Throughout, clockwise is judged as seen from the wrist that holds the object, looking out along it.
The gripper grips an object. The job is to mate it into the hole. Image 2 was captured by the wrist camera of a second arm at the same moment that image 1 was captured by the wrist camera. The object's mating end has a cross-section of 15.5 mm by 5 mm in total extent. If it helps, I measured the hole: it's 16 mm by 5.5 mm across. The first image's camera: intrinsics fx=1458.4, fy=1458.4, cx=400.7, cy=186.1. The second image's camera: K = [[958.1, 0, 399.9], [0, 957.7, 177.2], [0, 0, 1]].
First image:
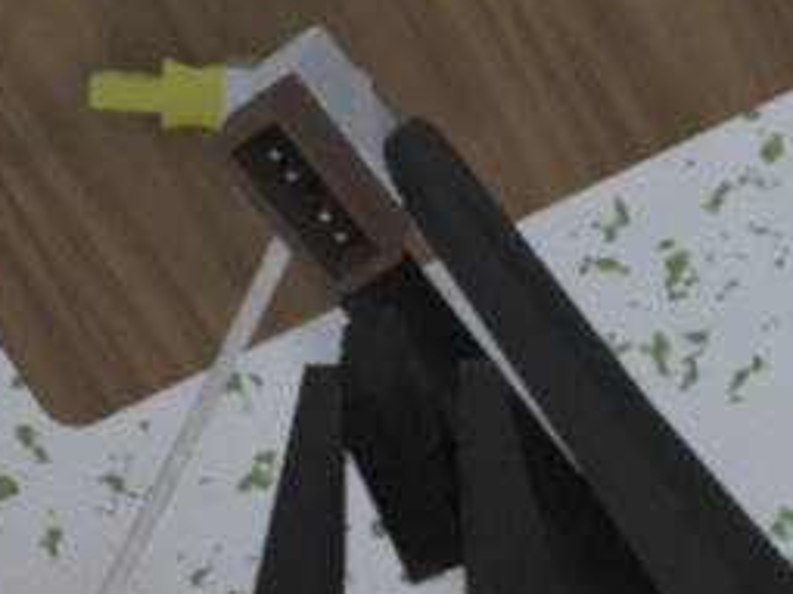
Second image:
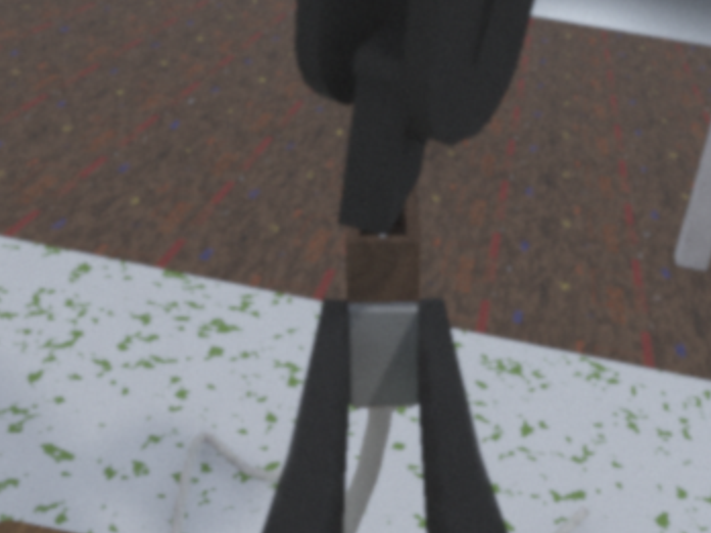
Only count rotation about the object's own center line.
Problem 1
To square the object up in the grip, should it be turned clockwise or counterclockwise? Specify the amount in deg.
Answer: 21° clockwise
